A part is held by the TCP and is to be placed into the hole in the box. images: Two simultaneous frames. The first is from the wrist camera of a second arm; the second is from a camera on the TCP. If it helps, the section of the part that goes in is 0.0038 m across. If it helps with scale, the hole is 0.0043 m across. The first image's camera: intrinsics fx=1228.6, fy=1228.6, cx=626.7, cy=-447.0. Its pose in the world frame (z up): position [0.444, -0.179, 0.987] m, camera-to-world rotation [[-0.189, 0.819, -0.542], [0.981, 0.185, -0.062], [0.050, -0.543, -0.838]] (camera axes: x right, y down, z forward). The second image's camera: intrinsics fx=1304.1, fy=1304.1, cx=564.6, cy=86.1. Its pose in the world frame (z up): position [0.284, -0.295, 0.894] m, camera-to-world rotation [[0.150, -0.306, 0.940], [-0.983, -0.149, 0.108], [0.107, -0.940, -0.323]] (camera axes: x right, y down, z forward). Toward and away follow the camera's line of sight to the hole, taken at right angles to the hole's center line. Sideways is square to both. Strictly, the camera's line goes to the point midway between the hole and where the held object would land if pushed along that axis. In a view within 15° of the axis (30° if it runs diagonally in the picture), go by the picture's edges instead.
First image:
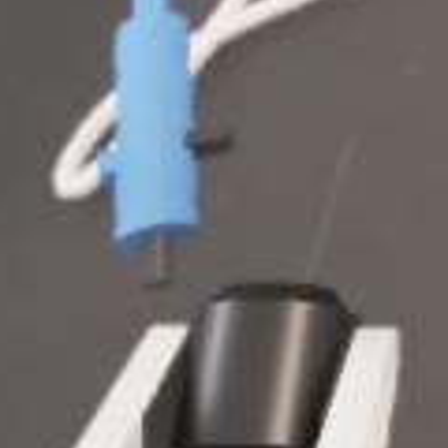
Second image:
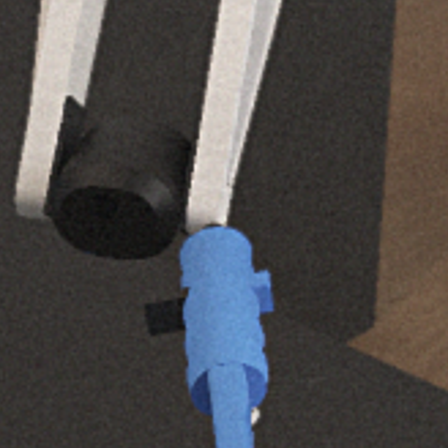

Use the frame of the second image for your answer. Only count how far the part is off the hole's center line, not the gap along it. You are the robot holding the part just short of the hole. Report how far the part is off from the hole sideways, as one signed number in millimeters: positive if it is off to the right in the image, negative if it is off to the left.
+15.6 mm
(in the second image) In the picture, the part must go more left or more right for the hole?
More left
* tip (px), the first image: x=158, y=284
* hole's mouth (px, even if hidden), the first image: x=283, y=288
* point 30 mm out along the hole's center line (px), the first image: x=323, y=39
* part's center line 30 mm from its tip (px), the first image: x=153, y=49
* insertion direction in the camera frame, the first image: [0.00, 0.75, -0.66]
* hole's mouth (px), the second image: x=103, y=206
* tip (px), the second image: x=213, y=232
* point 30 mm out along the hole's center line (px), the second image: x=30, y=338
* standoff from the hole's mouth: 0.7 mm
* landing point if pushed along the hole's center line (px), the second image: x=214, y=230
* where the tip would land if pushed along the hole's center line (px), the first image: x=156, y=291
